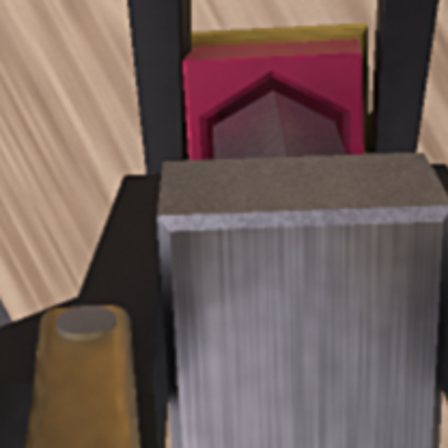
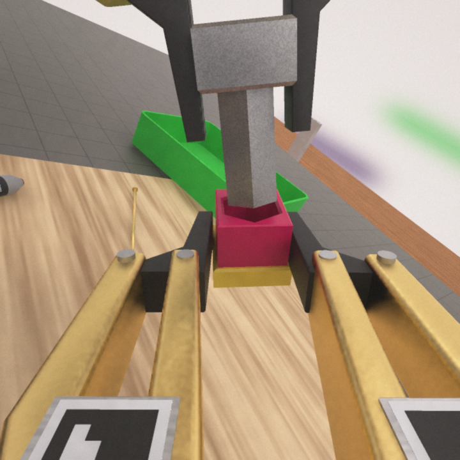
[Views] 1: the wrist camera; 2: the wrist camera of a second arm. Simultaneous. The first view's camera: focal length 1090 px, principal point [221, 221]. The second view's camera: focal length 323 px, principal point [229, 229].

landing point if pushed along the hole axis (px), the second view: [250, 205]
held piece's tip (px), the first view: [274, 157]
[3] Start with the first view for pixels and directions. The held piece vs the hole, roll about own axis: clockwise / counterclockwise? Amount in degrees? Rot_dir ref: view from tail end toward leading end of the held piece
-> clockwise, 2°
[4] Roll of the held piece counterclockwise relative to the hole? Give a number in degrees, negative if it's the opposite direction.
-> -2
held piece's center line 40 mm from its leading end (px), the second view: [242, 63]
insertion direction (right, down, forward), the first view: [0.09, -0.27, 0.96]
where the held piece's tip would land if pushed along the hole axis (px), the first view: [275, 153]
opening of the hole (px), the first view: [275, 156]
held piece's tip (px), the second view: [251, 198]
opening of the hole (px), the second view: [250, 205]
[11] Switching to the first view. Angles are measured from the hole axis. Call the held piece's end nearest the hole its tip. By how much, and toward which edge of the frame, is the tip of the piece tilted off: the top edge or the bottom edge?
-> 8° toward the top edge
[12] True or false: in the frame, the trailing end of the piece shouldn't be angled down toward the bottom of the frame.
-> True
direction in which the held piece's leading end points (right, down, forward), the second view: [0.09, 0.90, 0.42]
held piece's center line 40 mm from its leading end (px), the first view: [298, 300]
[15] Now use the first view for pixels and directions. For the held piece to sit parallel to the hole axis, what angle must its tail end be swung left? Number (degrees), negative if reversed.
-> 6
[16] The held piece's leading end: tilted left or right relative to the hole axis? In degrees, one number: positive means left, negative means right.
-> 6
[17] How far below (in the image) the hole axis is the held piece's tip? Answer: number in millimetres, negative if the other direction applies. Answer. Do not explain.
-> 0
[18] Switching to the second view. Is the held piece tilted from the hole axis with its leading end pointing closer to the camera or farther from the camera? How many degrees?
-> closer, 7°
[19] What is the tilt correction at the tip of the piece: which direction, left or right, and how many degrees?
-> Left, 7°
